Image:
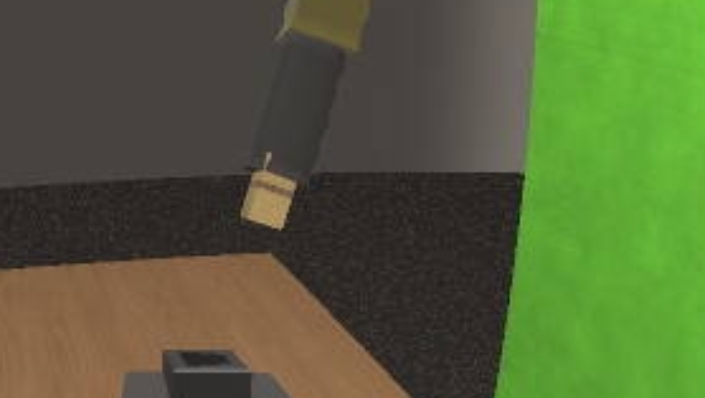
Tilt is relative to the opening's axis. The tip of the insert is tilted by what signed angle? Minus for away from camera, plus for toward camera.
+3°
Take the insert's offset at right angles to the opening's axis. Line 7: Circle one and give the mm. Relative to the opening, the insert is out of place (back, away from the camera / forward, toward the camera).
Back, away from the camera, 7.7 mm
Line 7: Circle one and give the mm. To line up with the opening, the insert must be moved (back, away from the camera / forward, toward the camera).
Forward, toward the camera, 7.7 mm
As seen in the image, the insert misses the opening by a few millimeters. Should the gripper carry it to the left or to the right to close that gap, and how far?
To the left, 8.4 mm
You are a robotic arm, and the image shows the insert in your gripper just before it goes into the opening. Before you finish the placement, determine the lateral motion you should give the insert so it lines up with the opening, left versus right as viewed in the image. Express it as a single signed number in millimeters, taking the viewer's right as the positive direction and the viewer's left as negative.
-8.4 mm
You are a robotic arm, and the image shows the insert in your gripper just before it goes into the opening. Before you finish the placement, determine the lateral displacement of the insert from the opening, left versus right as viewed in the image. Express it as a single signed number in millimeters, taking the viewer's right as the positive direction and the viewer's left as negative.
+8.4 mm
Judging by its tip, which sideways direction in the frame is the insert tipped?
Left
